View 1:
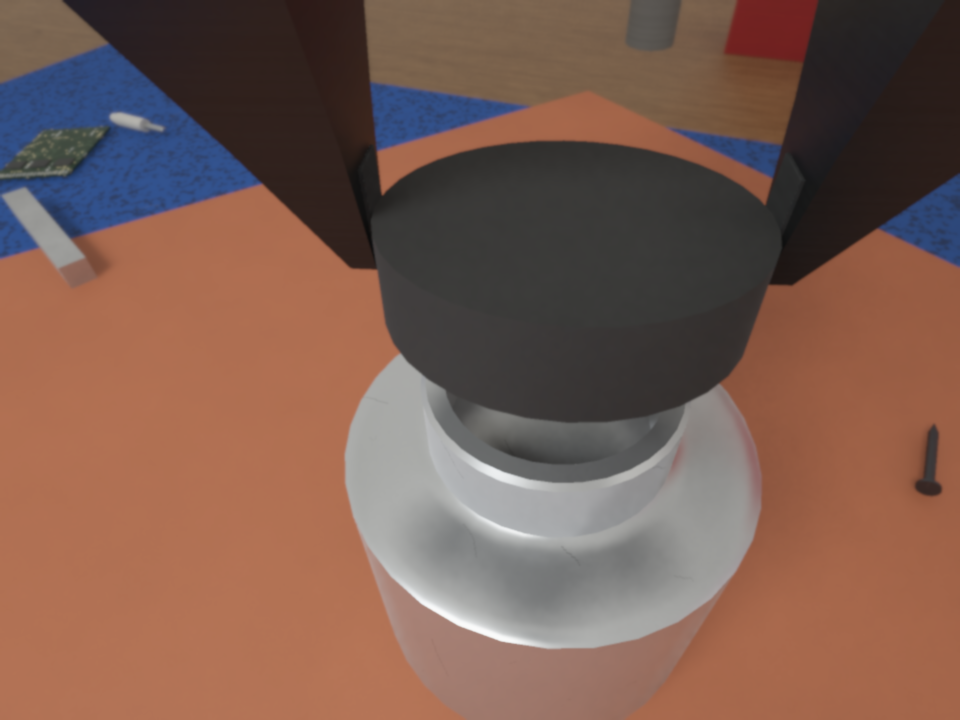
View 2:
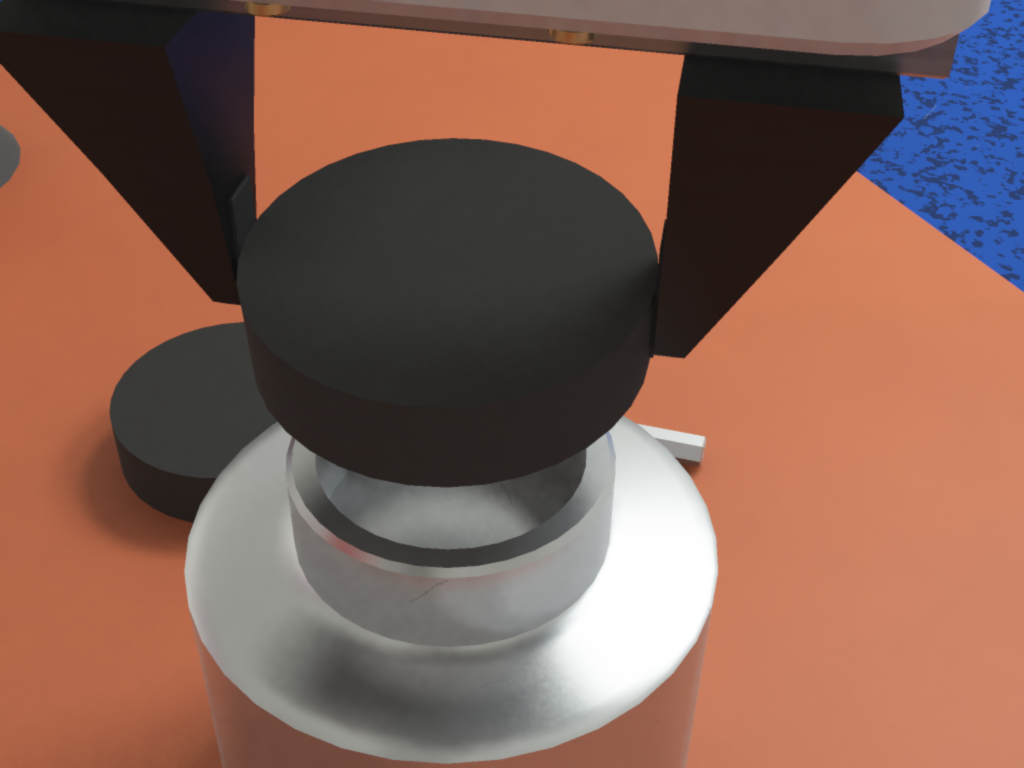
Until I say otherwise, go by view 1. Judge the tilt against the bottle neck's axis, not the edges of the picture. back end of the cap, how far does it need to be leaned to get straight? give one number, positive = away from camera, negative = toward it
-5°
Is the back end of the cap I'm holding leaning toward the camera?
No.
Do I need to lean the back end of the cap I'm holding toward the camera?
Yes.
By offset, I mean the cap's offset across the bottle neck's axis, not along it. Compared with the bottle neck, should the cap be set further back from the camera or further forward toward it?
Further back
